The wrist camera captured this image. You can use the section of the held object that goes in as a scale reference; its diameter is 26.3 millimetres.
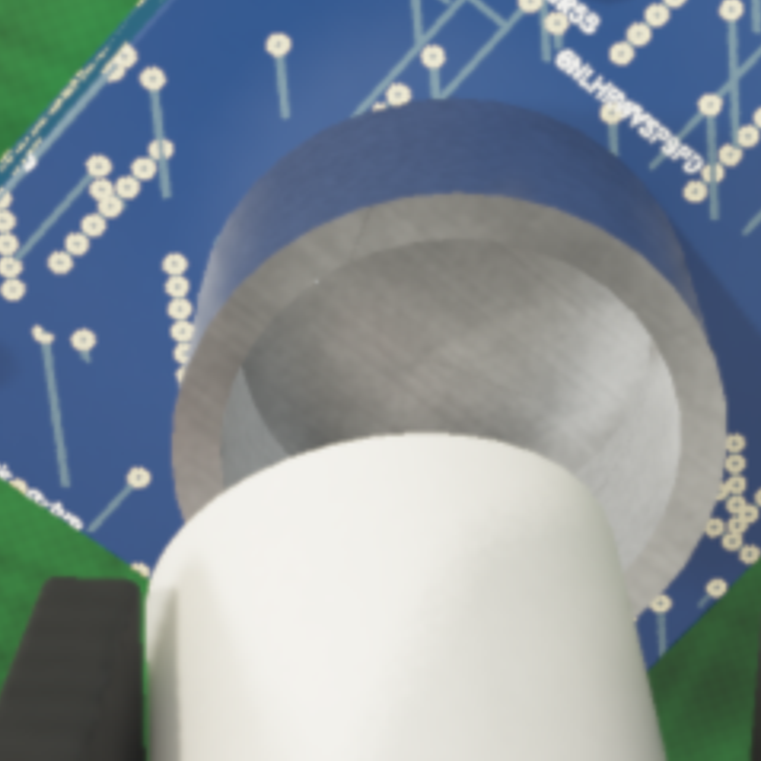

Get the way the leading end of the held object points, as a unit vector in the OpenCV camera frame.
[-0.19, -0.57, 0.80]
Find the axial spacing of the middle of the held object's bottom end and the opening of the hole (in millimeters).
15 mm
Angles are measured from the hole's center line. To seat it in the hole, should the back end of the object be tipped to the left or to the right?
left
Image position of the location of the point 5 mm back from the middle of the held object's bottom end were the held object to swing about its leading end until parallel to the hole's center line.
(385, 647)
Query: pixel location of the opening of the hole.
(452, 449)
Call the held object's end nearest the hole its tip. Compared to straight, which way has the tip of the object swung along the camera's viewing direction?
Toward the camera
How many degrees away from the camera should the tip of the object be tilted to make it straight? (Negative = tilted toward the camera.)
19.9°
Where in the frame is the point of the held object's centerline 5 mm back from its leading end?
(395, 669)
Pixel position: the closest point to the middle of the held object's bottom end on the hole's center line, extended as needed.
(459, 593)
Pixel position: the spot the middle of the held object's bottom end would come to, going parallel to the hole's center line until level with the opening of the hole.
(388, 446)
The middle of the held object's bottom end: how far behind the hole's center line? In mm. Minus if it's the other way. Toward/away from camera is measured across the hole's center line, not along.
0
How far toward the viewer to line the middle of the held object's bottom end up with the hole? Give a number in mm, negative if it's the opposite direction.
0
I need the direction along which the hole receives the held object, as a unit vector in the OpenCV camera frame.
[-0.09, -0.27, 0.96]
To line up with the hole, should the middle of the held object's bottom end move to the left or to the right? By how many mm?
Right, 4 mm
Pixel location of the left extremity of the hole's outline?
(220, 458)
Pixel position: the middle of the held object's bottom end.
(386, 591)
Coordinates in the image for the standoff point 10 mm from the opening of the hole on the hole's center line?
(456, 539)
